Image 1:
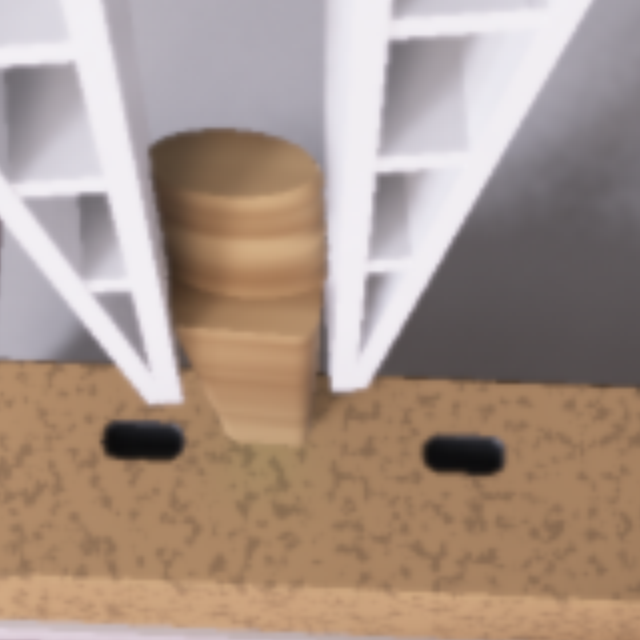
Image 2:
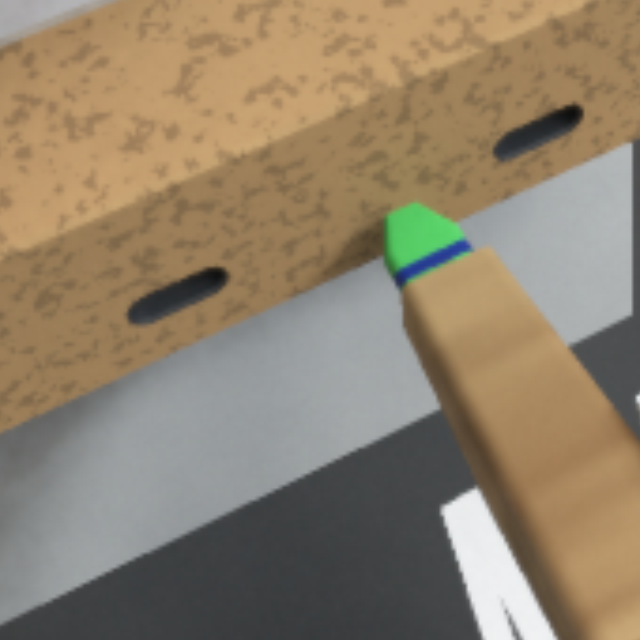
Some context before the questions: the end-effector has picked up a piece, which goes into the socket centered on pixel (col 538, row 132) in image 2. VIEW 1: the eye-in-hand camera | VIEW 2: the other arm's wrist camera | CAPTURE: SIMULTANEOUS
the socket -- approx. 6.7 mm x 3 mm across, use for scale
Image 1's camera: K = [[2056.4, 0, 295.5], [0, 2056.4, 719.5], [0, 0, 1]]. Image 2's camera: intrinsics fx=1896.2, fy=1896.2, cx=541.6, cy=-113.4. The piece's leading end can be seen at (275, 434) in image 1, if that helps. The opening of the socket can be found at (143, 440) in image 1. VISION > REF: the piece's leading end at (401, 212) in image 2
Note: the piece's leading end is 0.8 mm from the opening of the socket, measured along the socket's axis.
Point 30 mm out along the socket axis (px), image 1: (110, 311)
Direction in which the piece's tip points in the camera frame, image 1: [0.05, 0.20, 0.98]
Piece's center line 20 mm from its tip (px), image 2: (539, 440)
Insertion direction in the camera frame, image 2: [-0.46, -0.65, 0.60]
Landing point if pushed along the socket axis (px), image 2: (396, 203)
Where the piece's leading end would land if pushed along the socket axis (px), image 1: (275, 437)
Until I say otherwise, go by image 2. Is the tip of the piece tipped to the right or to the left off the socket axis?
Left
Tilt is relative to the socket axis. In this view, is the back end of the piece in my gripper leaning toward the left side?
No
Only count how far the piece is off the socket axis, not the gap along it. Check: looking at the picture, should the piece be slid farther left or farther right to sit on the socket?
Farther right
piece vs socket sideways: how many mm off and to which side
11.4 mm, left
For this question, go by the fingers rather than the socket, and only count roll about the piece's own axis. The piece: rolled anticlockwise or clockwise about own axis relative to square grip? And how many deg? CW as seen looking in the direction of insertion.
10.2° clockwise
